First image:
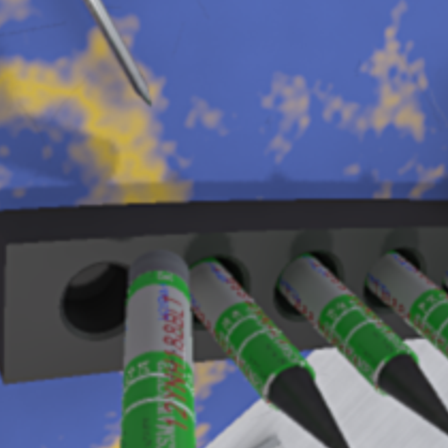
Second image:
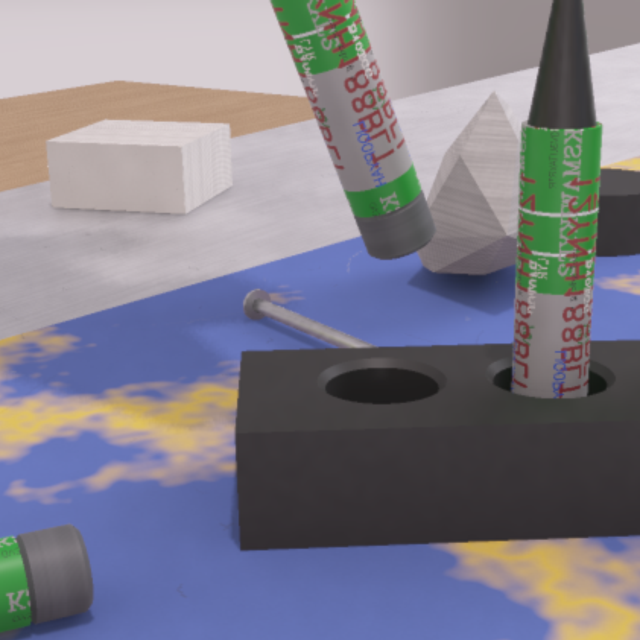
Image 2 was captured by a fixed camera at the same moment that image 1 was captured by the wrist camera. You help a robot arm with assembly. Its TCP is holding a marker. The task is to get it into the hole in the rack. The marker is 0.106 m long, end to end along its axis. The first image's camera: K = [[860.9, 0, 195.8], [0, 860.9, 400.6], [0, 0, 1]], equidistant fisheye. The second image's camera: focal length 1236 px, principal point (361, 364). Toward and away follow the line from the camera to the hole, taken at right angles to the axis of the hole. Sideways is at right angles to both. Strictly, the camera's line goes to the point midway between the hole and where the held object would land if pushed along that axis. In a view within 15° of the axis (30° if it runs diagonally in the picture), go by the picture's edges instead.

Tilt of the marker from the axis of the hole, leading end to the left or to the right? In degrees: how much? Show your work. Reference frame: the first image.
Leading end at (158, 273)
50 mm back along its center line: (158, 404)
If it were straight, that would be at (242, 381)
The difference has a component of 82.9 px to the left
At about 4.79 px/mm, that's 82.9 / 4.79 = 17.3 mm
Its rear end leans asin(17.3 / 50) = 20° that way, so its leading end points to the right
So: right, 20°
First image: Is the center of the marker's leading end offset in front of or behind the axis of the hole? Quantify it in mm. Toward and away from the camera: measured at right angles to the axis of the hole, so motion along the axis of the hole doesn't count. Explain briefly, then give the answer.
The first image: leading end at (158, 273), hole at (103, 301)
The second image: leading end at (403, 244), hole at (382, 379)
Let g be the gap along the axis, d the offset away from the first image's camera, and s the offset to the right in the first image
s ≈ 16.6 mm
In the first image it looks 1.3 mm out along the axis: 0.56 g + 0.83 d - 0.05 s = 1.3
In the second image it looks 28.4 mm out along the axis: 0.93 g - 0.27 d + 0.23 s = 28.4
Solving: g = 22.7 mm, d = -12.8 mm
So: in front, 12.8 mm
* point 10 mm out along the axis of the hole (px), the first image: (114, 319)
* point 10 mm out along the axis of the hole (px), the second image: (381, 332)
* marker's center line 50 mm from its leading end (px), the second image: (318, 16)
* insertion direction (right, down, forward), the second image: [0.01, 0.94, 0.34]
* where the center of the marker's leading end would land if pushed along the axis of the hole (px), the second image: (402, 346)
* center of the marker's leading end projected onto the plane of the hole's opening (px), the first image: (130, 236)
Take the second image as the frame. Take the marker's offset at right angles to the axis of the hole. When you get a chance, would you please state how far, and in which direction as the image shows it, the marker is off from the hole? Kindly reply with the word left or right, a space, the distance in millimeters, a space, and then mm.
right 4.3 mm
